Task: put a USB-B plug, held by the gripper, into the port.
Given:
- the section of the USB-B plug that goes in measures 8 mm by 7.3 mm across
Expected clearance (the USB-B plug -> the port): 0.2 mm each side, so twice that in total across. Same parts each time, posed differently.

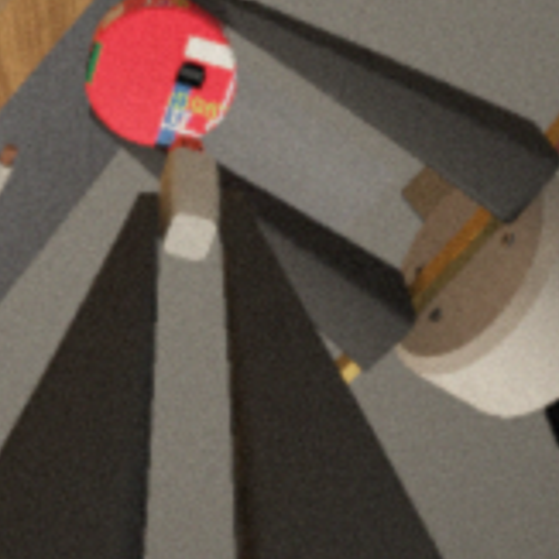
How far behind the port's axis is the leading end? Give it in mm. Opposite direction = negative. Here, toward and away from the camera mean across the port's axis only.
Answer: 7.6
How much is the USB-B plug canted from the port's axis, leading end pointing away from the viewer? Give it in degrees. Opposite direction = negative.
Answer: 0
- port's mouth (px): [191, 74]
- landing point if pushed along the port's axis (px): [185, 100]

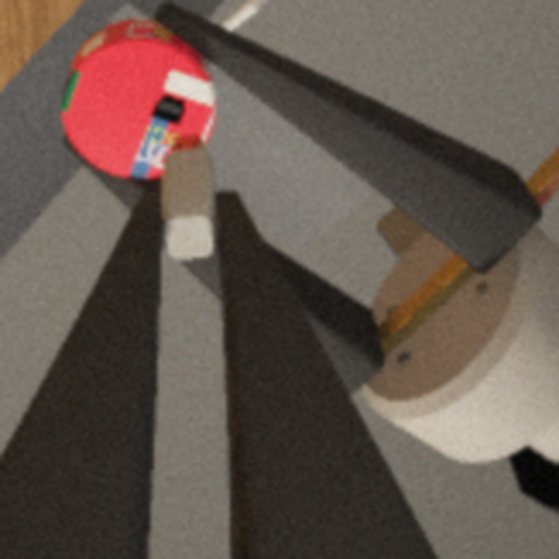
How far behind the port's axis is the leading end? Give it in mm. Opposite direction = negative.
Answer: 0.8
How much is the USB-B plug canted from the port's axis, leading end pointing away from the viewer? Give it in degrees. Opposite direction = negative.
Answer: -1
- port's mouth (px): [169, 109]
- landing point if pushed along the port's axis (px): [187, 111]

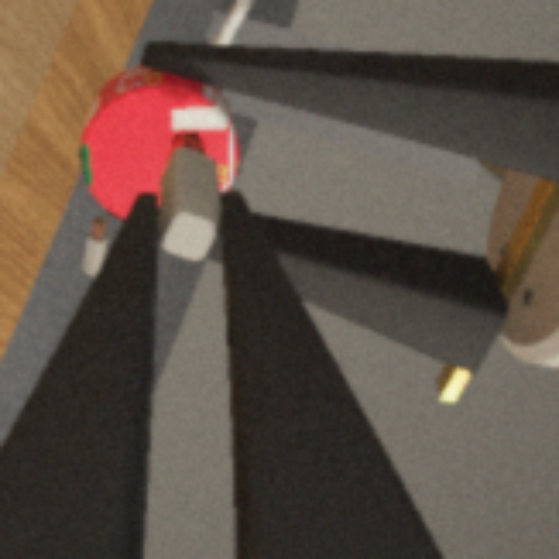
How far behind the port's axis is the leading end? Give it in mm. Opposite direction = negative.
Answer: -4.5
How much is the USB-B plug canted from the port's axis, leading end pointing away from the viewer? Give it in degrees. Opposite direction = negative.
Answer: 0
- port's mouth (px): [187, 146]
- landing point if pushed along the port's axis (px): [187, 130]

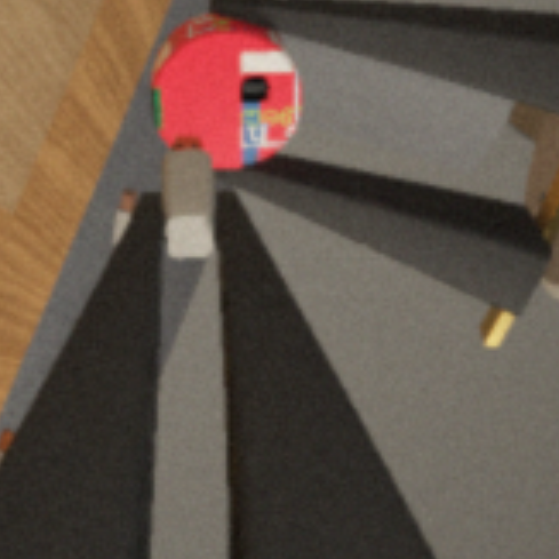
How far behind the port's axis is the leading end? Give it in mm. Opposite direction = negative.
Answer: 2.2
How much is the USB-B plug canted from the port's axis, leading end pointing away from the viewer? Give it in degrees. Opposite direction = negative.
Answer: 0
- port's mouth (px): [254, 89]
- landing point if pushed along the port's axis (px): [186, 105]
